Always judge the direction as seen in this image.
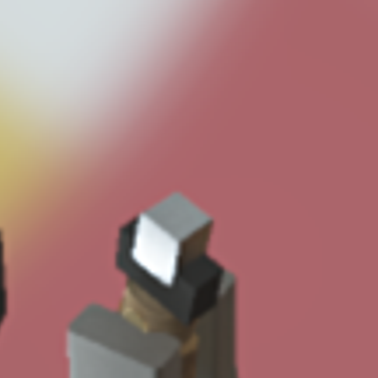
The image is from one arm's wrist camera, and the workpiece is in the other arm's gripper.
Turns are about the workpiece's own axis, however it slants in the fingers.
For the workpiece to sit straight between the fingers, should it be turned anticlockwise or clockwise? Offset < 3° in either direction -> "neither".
Anticlockwise

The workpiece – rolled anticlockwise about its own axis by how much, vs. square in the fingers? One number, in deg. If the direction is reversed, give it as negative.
-12
